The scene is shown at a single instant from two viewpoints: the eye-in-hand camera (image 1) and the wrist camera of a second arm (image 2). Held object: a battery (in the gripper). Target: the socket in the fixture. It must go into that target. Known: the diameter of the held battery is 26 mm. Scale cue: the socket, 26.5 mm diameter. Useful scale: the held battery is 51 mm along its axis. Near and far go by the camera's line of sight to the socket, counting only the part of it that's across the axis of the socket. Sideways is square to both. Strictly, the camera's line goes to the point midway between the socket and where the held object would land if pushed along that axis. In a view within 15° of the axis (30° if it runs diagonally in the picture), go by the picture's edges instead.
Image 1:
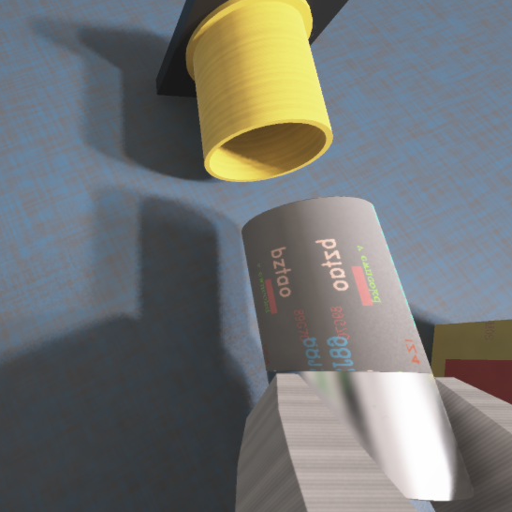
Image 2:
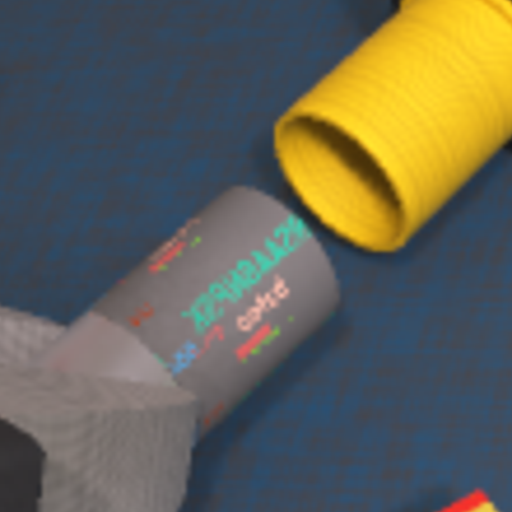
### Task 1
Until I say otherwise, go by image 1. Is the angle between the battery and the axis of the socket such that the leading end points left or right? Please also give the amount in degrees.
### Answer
Left, 2 degrees
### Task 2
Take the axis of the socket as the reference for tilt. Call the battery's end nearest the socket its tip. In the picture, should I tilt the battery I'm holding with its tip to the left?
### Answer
No
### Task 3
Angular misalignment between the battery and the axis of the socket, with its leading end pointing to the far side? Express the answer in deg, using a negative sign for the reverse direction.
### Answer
3
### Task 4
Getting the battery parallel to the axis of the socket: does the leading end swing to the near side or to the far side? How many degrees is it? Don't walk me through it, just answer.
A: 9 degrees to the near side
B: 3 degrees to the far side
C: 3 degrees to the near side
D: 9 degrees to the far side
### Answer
C
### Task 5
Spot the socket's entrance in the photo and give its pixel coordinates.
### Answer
[264, 155]
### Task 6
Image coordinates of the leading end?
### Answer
[302, 222]
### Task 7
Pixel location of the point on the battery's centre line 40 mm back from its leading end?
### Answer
[351, 415]
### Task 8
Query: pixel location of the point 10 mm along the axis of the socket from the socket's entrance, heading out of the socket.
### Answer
[270, 189]
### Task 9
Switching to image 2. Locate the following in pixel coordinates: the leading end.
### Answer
[278, 253]
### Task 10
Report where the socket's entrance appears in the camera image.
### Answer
[340, 182]
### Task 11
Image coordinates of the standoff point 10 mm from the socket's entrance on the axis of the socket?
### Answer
[301, 220]
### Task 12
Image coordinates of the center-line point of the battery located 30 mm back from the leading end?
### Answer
[146, 372]
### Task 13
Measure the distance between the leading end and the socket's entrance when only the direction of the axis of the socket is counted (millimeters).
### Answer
19.4 mm
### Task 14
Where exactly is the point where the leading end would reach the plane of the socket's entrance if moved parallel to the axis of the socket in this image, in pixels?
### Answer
[356, 177]
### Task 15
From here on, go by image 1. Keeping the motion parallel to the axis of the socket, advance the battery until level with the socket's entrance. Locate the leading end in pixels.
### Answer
[287, 150]
